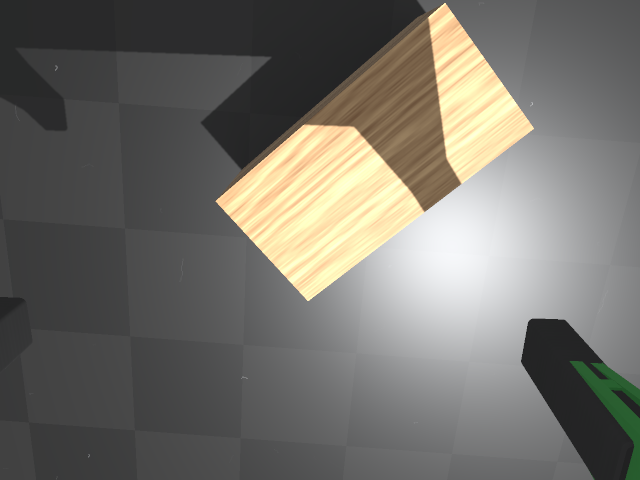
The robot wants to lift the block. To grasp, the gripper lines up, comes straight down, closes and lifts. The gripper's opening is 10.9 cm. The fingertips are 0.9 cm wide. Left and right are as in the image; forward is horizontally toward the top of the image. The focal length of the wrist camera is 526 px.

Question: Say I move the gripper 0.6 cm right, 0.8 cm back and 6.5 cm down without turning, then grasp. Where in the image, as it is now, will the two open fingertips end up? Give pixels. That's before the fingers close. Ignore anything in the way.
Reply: (153, 253) and (472, 266)

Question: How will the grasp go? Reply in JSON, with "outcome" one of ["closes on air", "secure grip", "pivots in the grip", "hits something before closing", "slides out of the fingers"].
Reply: {"outcome": "slides out of the fingers"}

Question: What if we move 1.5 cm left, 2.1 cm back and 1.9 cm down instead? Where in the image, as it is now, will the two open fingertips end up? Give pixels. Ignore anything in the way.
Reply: (28, 359) and (434, 376)

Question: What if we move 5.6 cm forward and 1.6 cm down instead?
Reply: (25, 56) and (530, 74)
